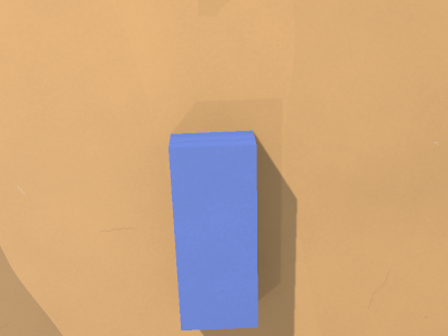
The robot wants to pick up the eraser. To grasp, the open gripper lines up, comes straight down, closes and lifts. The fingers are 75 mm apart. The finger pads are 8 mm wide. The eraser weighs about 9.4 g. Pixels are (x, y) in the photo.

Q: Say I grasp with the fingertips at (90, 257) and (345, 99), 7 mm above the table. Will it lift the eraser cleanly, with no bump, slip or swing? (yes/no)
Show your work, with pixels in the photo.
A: Way in: clear.
The fingers overlap it by 4 mm from their tips.
Width at the pads: 28 mm
Once gripped, the pads press on it head-on.
Weight: about 9.4 g
Center of mass: (215, 233), 16 mm horizontally from the middle of where it's gripped
The pads can hold that.
Answer: yes
